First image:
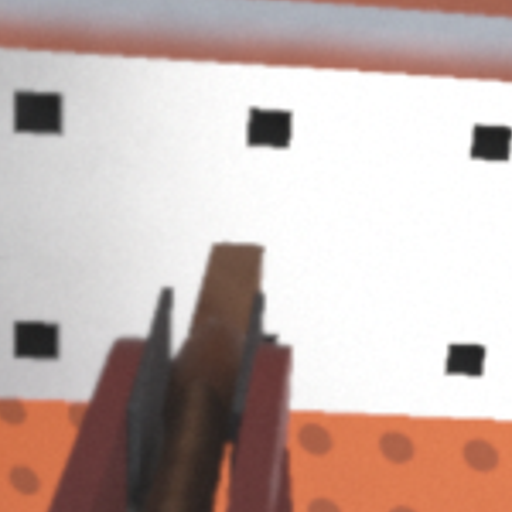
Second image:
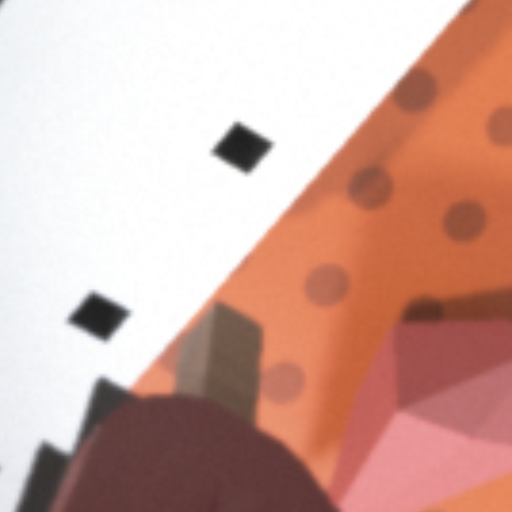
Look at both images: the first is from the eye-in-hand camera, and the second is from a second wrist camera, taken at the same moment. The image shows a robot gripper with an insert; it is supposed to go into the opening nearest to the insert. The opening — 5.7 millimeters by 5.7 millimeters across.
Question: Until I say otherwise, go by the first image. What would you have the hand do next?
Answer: It's lined up and straight, so push it straight in.
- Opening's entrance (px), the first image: [269, 128]
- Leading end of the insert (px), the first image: [240, 256]
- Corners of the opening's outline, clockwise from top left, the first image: [247, 105], [294, 109], [291, 150], [245, 147]
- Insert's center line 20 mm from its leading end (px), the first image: [212, 375]
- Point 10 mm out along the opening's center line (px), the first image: [260, 167]
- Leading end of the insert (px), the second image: [224, 319]
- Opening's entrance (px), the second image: [242, 148]
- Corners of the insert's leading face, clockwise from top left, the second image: [219, 299], [249, 315], [228, 339], [198, 323]
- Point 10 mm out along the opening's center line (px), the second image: [236, 200]
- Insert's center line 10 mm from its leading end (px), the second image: [215, 392]
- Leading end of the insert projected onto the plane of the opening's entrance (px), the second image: [243, 149]
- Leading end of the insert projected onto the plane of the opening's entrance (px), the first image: [270, 127]
